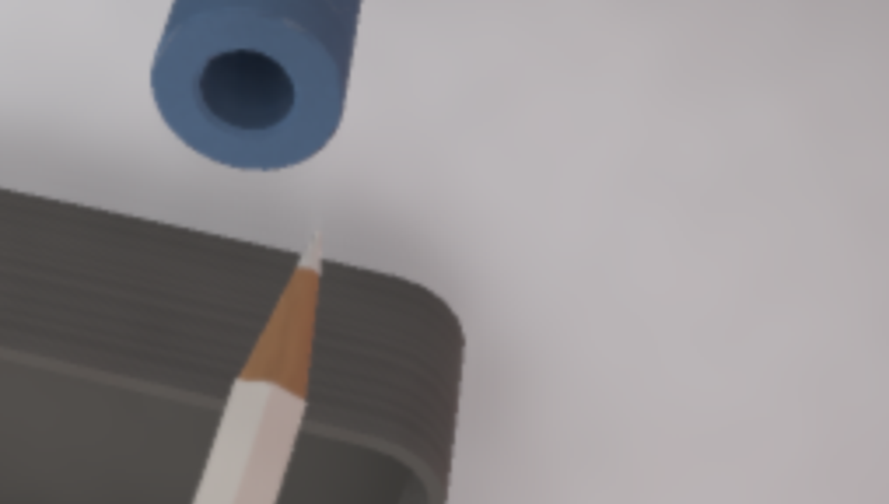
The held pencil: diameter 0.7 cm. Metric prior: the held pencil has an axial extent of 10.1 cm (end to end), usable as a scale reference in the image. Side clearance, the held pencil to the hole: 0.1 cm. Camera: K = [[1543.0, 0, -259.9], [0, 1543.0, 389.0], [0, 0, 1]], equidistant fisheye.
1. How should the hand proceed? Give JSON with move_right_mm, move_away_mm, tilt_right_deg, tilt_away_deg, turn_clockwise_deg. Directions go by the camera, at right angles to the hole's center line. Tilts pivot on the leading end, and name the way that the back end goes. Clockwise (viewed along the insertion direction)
{"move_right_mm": -9.1, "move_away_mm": -0.4, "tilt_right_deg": 4, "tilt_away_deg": -21, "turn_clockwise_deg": 0}
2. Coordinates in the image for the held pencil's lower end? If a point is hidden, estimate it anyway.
[318, 233]
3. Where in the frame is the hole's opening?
[246, 94]
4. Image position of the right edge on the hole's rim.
[293, 105]
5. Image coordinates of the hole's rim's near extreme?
[253, 54]
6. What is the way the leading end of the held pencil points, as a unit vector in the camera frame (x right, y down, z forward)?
[0.39, -0.88, 0.26]
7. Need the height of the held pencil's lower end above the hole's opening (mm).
16.5
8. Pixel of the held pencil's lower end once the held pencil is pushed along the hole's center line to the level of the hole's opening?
[339, 120]
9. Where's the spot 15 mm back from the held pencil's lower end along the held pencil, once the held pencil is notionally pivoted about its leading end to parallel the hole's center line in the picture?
[294, 355]
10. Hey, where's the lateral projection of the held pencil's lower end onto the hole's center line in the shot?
[217, 203]
